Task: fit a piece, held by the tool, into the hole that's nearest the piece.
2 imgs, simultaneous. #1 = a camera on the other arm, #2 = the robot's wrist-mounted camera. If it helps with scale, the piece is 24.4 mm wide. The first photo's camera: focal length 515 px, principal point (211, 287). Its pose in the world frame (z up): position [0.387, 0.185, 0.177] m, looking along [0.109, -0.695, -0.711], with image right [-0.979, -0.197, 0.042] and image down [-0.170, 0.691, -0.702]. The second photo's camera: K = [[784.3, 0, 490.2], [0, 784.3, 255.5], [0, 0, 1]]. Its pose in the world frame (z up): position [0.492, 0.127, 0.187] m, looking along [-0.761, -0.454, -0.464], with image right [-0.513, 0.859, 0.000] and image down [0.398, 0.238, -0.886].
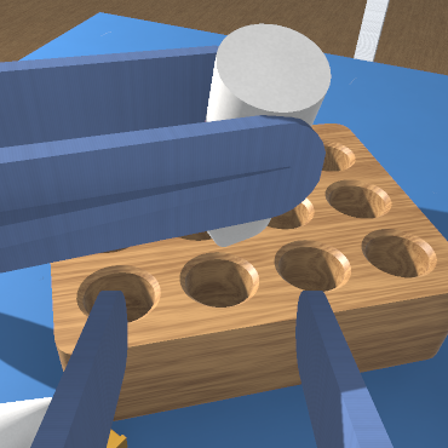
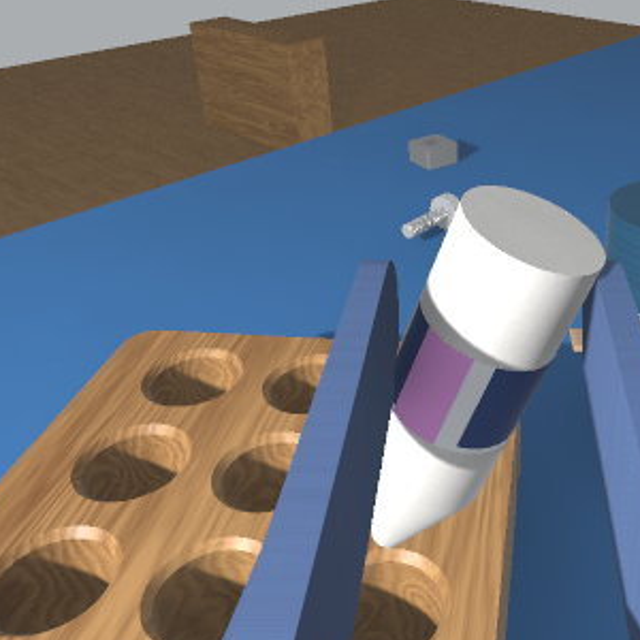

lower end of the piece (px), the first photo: (222, 239)
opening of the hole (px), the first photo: (219, 278)
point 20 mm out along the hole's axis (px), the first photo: (222, 237)
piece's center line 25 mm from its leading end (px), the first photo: (234, 198)
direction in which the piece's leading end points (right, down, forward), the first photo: [-0.12, 0.39, 0.91]
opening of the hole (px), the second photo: (381, 603)
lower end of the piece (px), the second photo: (386, 534)
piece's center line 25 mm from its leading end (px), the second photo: (427, 448)
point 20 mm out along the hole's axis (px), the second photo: (375, 536)
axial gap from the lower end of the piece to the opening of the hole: 21.2 mm
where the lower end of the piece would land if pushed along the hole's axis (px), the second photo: (392, 606)
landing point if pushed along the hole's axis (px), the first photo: (219, 283)
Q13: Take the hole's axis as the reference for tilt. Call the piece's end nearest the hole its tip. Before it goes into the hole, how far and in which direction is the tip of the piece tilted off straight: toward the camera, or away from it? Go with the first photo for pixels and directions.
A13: 21° away from the camera
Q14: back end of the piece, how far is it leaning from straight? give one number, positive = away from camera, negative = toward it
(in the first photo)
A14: -21°
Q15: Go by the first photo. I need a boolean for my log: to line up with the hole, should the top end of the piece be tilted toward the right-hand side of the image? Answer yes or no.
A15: no
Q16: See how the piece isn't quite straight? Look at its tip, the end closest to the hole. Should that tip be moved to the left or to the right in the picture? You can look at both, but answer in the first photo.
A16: Right
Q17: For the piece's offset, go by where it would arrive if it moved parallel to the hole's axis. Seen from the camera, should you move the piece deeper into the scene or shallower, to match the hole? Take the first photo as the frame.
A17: Deeper
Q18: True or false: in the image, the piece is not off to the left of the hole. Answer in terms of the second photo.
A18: True
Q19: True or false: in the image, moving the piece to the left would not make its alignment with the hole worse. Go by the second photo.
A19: True
